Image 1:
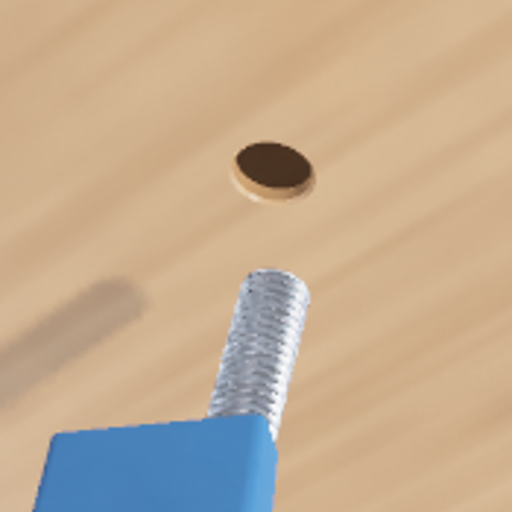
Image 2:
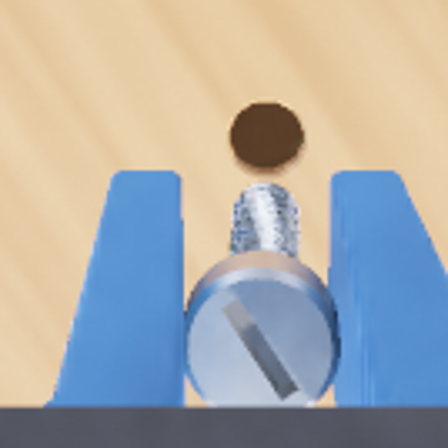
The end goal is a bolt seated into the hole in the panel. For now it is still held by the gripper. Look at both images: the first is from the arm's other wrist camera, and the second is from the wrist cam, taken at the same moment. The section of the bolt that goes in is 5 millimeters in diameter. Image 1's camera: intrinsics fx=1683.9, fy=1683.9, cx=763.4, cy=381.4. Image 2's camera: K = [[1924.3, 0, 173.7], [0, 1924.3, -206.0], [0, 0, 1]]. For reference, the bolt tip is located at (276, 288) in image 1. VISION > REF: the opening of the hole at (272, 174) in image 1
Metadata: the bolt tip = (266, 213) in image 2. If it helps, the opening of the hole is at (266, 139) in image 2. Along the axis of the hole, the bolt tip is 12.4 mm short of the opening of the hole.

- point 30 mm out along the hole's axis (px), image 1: (217, 475)
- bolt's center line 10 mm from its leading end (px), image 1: (249, 394)
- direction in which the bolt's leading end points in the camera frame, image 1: [0.00, -0.77, 0.63]
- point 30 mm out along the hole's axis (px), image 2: (277, 280)
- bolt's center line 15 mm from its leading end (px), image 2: (263, 275)
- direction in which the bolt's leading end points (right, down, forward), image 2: [0.06, -0.05, 1.00]
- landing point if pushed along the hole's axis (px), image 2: (262, 160)
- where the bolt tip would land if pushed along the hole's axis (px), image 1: (295, 176)
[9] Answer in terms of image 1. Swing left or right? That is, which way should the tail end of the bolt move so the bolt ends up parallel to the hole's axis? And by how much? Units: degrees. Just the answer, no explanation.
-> 3.4° right
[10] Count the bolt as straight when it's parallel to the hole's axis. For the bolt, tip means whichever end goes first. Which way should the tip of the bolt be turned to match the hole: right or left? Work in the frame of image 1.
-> Left
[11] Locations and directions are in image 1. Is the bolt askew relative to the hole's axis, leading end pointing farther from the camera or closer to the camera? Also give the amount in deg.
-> 3.3° closer
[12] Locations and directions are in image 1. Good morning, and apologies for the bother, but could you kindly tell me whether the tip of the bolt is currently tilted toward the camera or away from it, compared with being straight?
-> Toward
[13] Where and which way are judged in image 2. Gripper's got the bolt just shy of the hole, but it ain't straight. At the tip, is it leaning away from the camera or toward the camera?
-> Away
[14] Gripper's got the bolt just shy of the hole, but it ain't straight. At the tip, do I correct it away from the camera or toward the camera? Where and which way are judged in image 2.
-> Toward
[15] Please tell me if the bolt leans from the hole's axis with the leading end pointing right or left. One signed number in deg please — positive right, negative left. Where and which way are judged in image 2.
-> 1.7
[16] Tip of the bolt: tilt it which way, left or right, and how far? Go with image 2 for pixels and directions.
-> 1.7° to the left
